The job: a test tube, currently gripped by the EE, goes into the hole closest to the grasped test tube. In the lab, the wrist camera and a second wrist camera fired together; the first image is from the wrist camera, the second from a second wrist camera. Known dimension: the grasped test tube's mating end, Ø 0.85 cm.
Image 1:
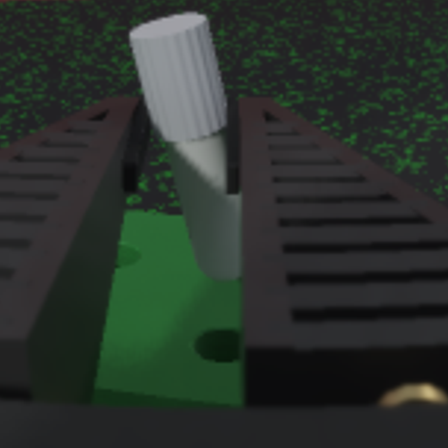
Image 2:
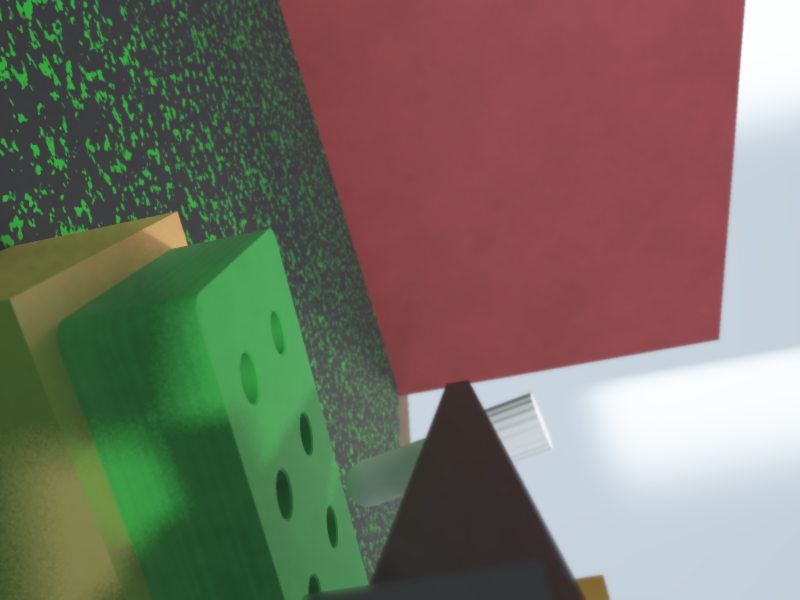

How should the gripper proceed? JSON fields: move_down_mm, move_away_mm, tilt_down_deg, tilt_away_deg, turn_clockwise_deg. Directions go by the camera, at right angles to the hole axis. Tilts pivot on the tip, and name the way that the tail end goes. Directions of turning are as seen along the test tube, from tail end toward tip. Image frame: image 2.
{"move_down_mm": -1.2, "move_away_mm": -0.1, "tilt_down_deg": 10, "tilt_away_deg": 8, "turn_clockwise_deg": 0}
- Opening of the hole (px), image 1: (223, 344)
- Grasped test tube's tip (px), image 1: (230, 277)
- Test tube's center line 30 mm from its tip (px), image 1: (182, 86)
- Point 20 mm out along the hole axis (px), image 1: (223, 228)
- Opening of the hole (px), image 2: (284, 494)
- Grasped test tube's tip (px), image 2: (348, 490)
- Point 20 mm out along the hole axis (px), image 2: (386, 477)
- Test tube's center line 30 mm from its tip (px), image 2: (496, 436)
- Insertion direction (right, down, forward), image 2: [-0.98, 0.19, 0.10]
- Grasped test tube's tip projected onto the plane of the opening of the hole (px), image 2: (285, 500)
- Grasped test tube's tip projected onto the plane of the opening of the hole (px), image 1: (230, 346)
